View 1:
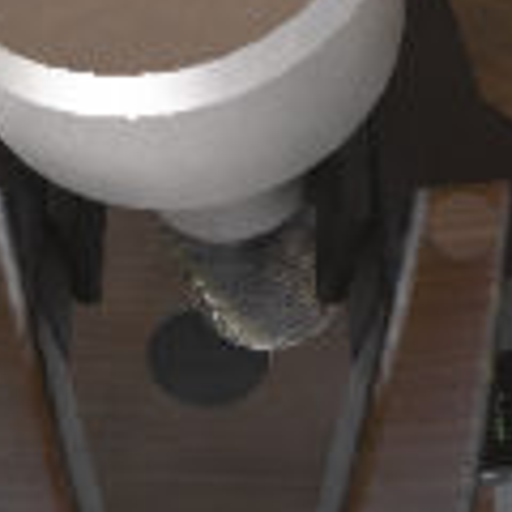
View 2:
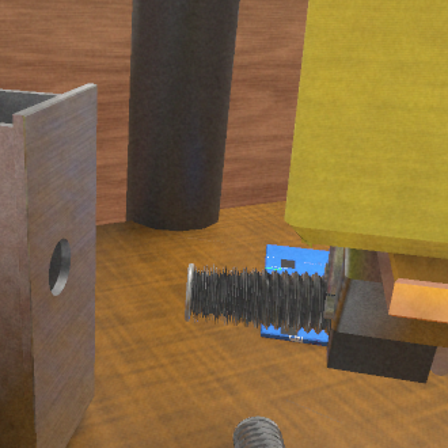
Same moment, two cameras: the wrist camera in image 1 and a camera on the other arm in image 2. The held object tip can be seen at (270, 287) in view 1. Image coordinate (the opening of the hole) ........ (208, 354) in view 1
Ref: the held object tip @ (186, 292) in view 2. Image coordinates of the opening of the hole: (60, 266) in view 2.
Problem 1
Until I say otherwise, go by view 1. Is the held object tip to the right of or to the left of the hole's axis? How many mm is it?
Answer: Right, 6.0 mm
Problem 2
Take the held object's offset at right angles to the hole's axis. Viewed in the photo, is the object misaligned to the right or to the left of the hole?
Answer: Right
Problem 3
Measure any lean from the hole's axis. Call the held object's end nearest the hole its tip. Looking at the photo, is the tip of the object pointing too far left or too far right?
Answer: It's pointing too far right.
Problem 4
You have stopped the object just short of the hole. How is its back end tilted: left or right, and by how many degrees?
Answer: Left, 9°
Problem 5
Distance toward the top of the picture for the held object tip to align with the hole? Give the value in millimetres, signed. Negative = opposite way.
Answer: 2.0
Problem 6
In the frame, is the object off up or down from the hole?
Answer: down
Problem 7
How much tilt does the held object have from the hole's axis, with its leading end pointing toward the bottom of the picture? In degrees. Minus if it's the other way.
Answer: 0
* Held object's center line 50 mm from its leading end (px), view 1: (206, 95)
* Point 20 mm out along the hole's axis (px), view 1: (211, 315)
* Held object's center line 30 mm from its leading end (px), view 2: (304, 302)
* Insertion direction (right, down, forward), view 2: [-0.96, -0.13, 0.26]
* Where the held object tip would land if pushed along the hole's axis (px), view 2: (51, 270)
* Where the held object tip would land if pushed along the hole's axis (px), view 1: (253, 366)
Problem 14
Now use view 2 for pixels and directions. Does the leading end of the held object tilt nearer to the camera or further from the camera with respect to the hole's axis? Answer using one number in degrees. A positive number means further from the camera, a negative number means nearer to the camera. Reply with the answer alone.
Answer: -8
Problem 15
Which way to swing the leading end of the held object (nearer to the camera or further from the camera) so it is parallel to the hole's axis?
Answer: Further
